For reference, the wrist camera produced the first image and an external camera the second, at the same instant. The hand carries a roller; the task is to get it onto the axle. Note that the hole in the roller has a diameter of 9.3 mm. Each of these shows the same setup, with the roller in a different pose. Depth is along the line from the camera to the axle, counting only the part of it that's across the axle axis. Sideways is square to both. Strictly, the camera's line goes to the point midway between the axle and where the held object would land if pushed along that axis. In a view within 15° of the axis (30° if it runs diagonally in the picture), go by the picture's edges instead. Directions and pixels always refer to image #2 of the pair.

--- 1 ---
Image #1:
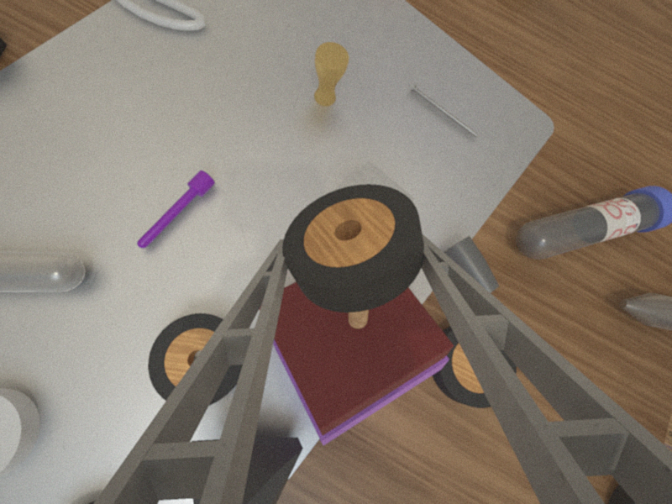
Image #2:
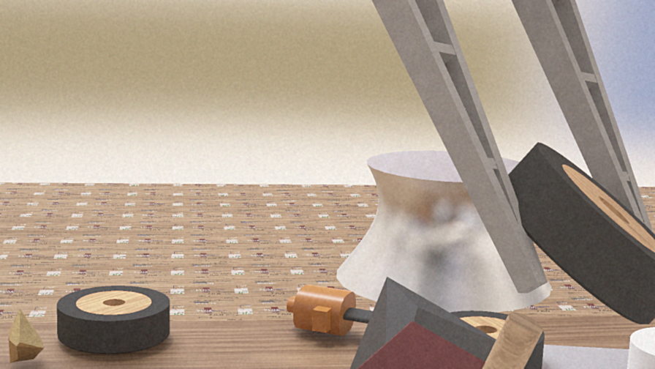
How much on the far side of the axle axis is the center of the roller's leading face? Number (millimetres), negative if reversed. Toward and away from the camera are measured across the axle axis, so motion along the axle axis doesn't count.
-1
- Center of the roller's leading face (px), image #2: (571, 254)
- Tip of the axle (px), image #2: (525, 322)
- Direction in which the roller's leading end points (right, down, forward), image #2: [-0.62, 0.73, 0.27]

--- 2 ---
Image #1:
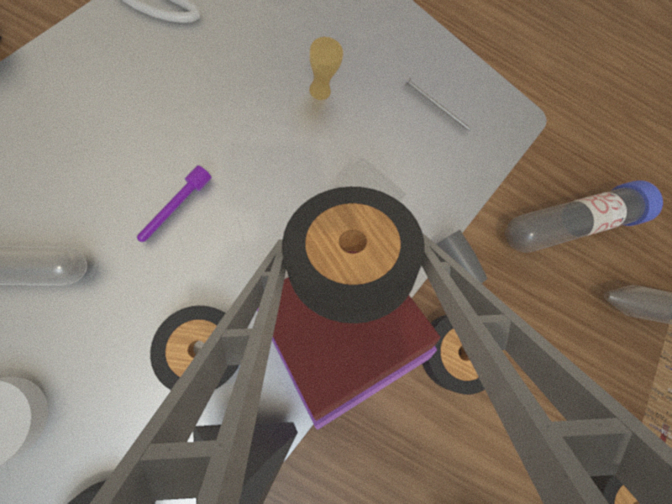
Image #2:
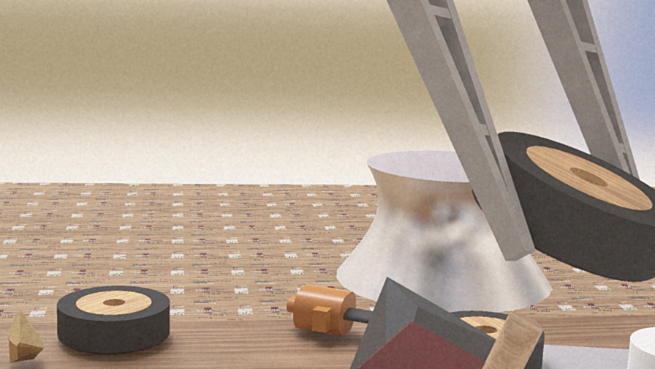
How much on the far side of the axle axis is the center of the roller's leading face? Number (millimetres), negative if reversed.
1
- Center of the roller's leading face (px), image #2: (562, 230)
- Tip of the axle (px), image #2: (525, 322)
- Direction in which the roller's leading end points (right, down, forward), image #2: [-0.35, 0.88, 0.33]

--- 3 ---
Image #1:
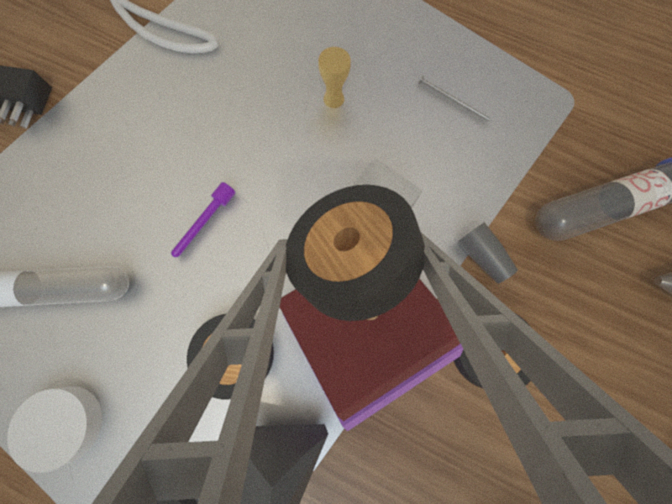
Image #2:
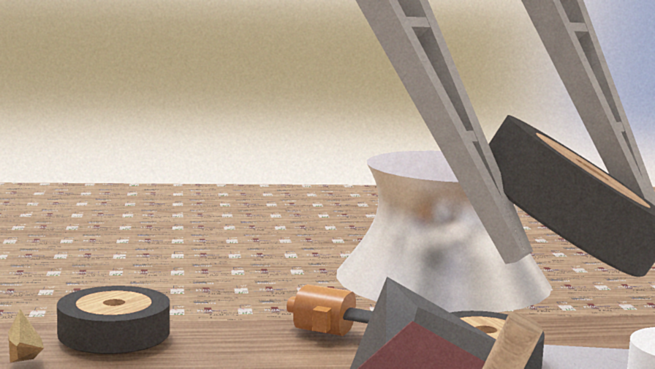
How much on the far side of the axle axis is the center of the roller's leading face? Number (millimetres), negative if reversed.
1
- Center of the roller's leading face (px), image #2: (557, 220)
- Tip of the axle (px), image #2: (525, 322)
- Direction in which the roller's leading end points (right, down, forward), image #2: [-0.52, 0.83, 0.21]

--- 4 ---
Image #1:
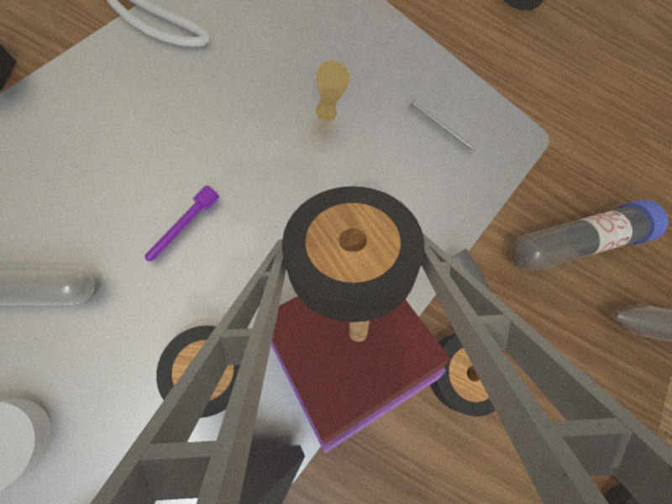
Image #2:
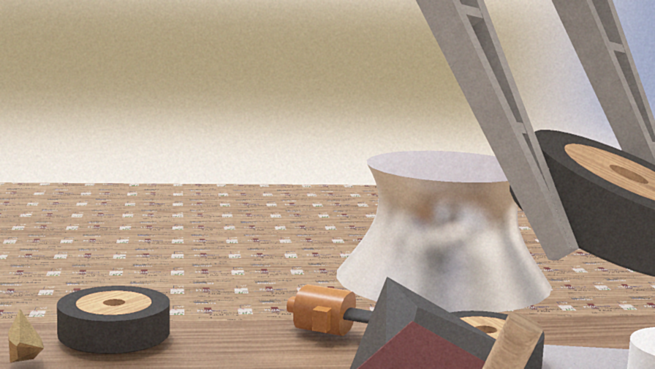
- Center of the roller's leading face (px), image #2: (602, 229)
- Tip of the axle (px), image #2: (525, 322)
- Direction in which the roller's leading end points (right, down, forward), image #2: [-0.34, 0.89, 0.32]

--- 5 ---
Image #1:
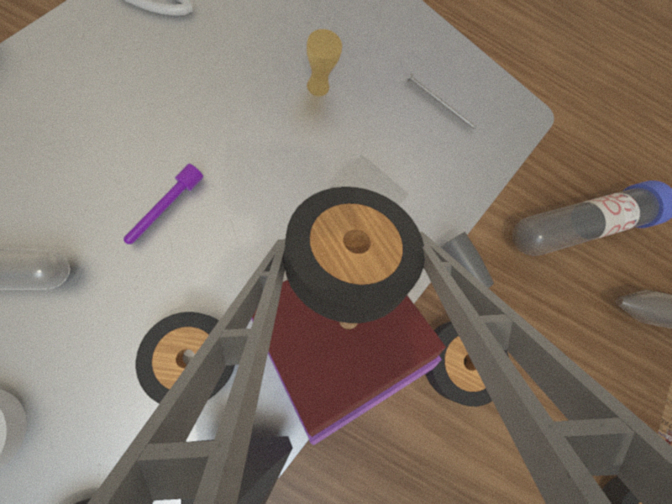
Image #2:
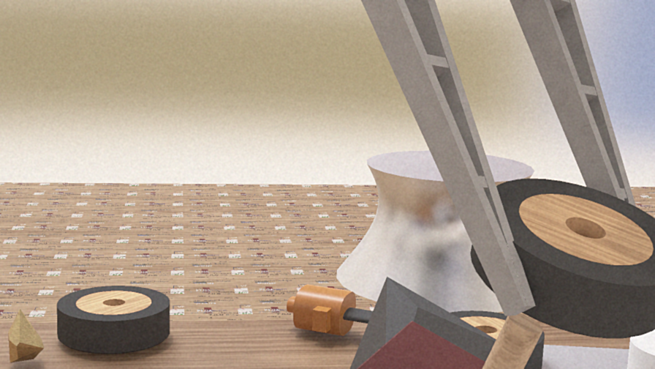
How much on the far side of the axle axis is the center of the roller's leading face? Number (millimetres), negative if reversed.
-2
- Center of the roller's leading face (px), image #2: (566, 280)
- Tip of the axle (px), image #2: (525, 322)
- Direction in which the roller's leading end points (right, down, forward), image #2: [-0.20, 0.87, 0.44]

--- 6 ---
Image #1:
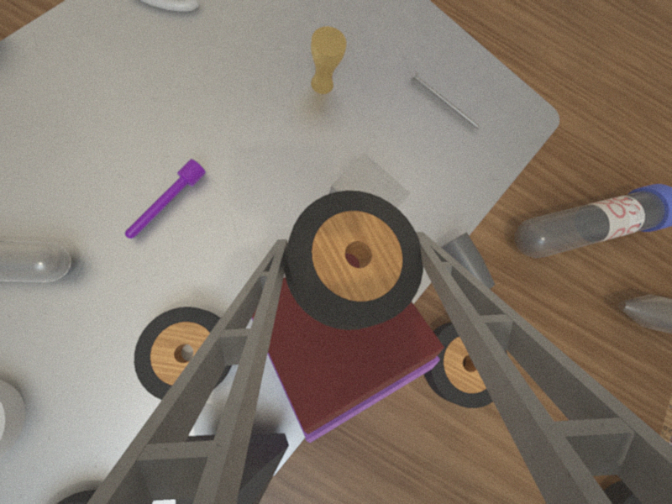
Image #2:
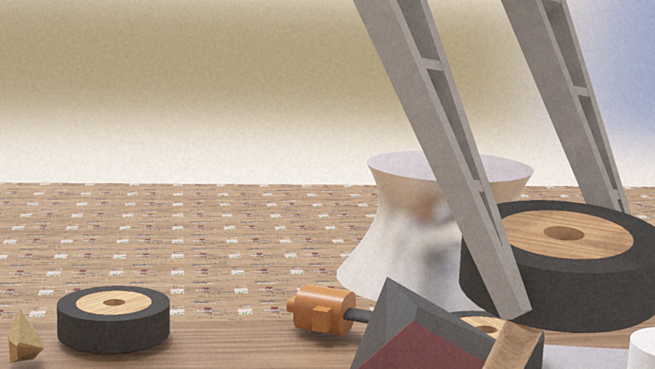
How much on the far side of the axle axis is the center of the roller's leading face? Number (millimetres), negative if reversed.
-2
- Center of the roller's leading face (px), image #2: (558, 289)
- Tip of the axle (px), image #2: (525, 322)
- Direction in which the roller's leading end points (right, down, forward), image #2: [-0.02, 0.95, 0.31]
